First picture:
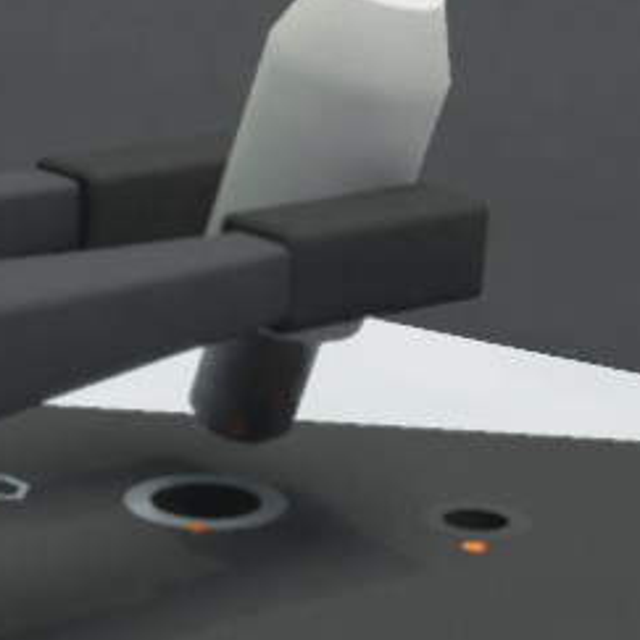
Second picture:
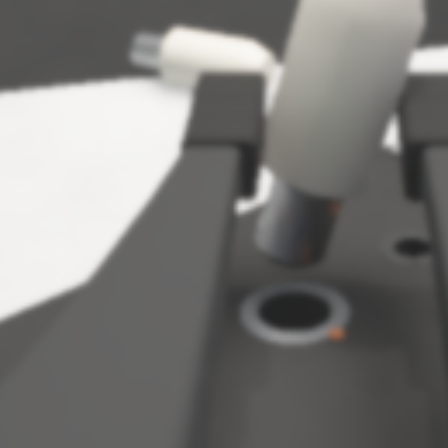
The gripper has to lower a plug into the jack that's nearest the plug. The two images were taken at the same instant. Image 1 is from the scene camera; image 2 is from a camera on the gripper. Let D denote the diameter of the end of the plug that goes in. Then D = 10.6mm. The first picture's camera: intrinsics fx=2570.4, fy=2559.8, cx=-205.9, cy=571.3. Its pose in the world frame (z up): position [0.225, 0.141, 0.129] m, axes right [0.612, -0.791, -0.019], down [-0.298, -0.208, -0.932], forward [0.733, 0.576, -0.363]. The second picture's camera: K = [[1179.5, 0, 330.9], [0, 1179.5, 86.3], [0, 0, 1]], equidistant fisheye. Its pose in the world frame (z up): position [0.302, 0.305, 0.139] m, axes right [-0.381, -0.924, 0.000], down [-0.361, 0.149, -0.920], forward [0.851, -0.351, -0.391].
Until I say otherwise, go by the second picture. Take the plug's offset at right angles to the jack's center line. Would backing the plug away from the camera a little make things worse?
Yes
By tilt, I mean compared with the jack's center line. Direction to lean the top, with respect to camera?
Toward the camera.
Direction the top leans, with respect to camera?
Away from the camera.
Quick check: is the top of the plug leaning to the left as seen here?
No.
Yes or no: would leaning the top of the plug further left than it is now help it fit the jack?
yes
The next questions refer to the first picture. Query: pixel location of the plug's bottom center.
[235, 424]
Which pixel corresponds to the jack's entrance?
[205, 501]
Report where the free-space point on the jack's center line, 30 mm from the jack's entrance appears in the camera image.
[218, 201]
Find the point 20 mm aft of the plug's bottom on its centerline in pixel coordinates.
[296, 243]
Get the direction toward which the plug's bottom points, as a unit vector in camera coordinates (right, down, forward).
[-0.20, 0.82, 0.53]
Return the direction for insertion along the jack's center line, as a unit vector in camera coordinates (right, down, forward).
[0.02, 0.93, 0.36]
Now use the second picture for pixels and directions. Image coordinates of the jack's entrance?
[294, 311]
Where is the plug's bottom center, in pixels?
[287, 256]
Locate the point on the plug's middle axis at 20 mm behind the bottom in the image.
[325, 131]
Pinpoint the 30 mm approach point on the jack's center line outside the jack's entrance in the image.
[291, 123]
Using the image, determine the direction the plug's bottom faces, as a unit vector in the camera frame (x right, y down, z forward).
[-0.28, 0.91, 0.29]
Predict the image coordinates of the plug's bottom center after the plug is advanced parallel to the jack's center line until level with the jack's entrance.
[288, 296]
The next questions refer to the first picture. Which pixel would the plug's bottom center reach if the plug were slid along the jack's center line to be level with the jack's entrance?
[232, 490]
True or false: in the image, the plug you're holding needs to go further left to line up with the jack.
True
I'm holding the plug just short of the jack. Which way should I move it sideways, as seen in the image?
Left.
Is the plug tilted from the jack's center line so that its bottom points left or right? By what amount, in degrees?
14° left
